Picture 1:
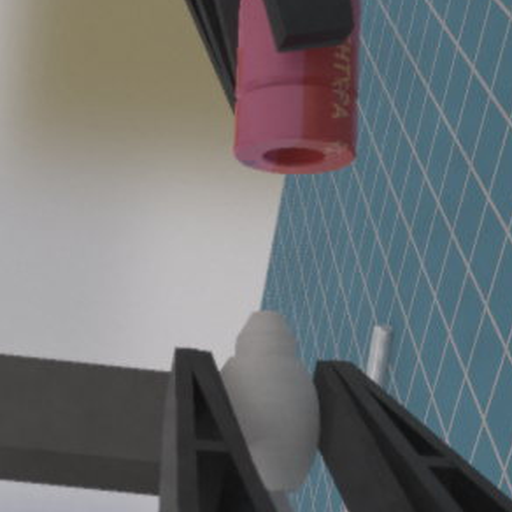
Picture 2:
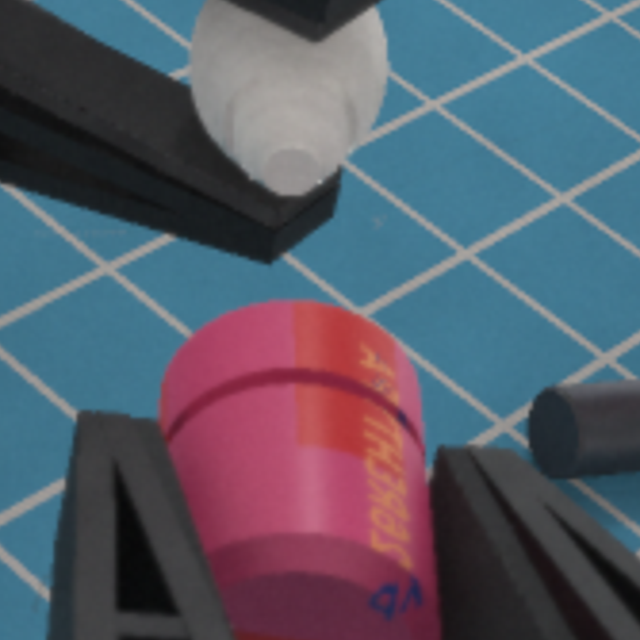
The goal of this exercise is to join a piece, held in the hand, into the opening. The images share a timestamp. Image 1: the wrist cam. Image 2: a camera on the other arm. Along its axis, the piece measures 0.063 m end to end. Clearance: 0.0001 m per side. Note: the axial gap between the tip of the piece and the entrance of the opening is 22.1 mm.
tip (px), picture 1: (267, 313)
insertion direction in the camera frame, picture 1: [0.06, -0.98, 0.16]
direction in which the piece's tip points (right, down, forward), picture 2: [-0.08, 0.62, -0.78]

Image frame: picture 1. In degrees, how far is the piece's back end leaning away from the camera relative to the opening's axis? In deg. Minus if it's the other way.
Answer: 0
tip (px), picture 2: (291, 172)
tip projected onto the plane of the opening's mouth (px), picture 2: (297, 364)
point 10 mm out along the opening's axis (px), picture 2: (286, 307)
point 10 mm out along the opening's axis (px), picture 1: (291, 228)
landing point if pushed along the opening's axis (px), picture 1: (273, 155)
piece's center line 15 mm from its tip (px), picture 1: (262, 424)
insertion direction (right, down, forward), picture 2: [-0.08, 0.62, -0.78]
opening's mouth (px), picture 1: (294, 157)
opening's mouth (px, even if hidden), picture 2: (289, 399)

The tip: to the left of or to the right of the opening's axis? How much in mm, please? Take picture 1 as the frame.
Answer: 2.9 mm left

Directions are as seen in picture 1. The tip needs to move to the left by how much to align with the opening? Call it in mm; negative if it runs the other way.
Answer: -2.9

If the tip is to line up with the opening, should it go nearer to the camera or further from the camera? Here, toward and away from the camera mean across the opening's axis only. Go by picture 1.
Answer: further
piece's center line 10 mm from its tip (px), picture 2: (289, 97)
